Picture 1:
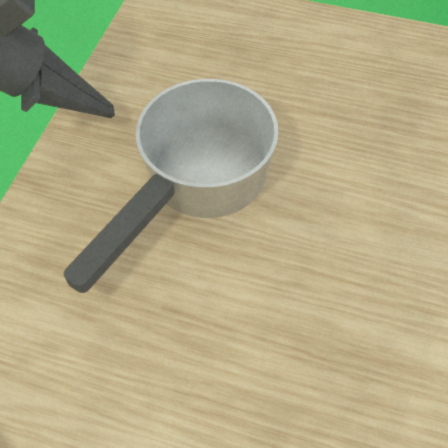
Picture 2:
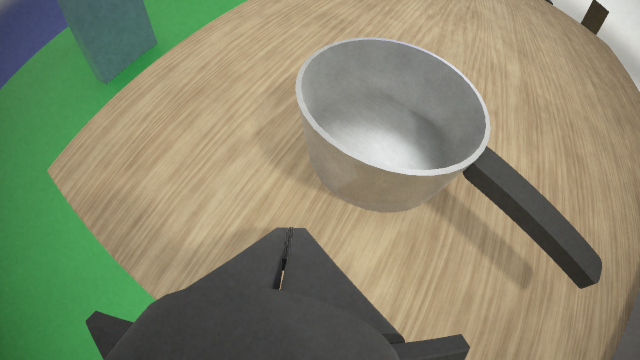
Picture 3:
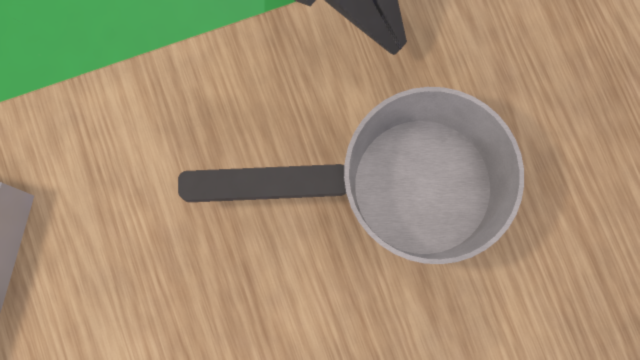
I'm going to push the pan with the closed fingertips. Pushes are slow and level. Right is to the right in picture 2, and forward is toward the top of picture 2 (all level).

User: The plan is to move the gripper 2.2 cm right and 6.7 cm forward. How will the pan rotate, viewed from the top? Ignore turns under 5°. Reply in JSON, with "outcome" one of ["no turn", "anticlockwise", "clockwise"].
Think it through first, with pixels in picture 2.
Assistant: The push goes from [291, 232] to [330, 134].
In picture 2, it goes mostly up.
The center of mass is at [395, 133]. Projected to the push's height, it's at [399, 123].
The push's line passes left of the center of mass.
Pushing up, left of the center of mass, turns it clockwise.
Answer: {"outcome": "clockwise"}
